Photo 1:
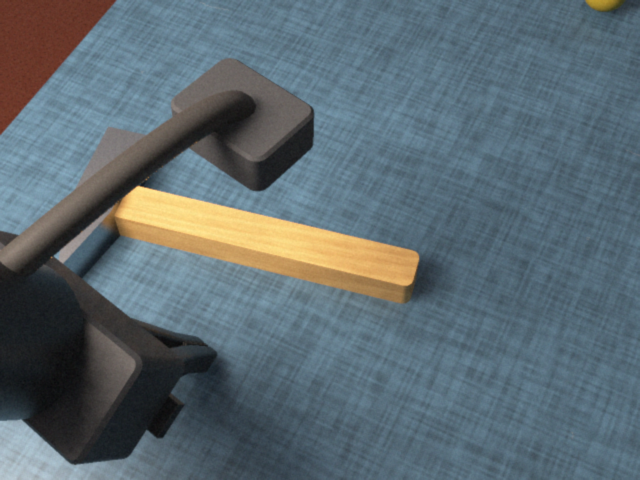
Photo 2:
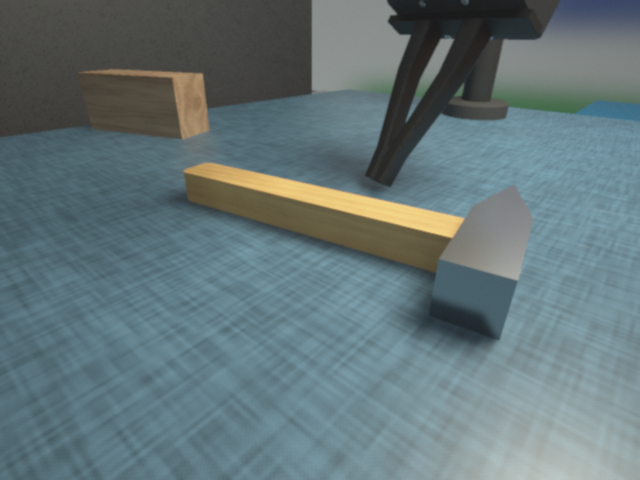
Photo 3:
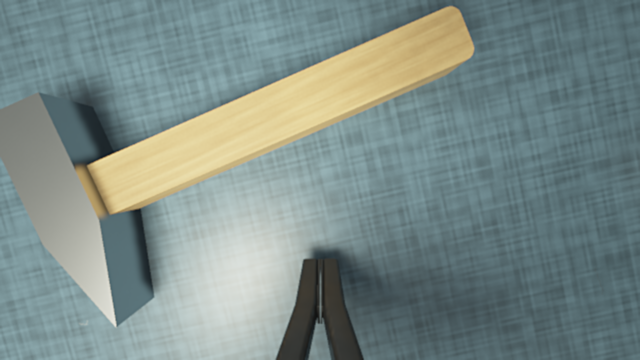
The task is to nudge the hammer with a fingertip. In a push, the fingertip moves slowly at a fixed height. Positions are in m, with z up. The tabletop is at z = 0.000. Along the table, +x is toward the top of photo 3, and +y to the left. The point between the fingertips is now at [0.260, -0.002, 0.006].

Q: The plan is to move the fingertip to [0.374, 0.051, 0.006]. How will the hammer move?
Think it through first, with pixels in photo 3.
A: The push goes from [320, 267] to [211, 35].
In photo 3, it goes mostly up.
The center of mass is at [102, 185]. Projected to the push's height, it's at [113, 184].
The push's line passes right of the center of mass.
Pushing up, right of the center of mass, turns it counterclockwise.
Answer: It slides, and turns counterclockwise by about 40° (seen from above).
